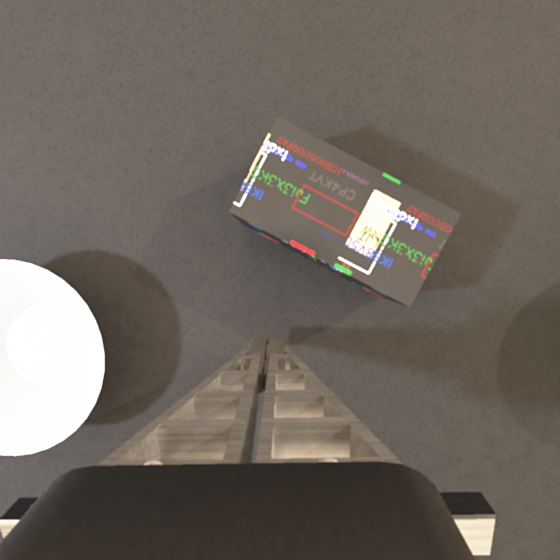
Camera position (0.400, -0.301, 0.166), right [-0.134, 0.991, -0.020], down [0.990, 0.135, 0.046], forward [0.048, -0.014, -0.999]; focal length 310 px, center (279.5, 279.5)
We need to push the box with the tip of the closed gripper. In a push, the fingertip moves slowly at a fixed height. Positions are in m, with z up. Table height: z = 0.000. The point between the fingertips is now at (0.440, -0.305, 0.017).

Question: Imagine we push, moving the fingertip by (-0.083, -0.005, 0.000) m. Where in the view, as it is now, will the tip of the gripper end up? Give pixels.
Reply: (280, 173)

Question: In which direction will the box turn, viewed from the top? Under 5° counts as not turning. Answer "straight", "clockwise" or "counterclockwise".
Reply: clockwise

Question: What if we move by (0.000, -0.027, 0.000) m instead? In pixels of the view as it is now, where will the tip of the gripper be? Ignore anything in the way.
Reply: (214, 339)

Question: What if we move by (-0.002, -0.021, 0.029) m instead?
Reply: (210, 353)

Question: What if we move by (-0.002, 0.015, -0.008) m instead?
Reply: (298, 343)
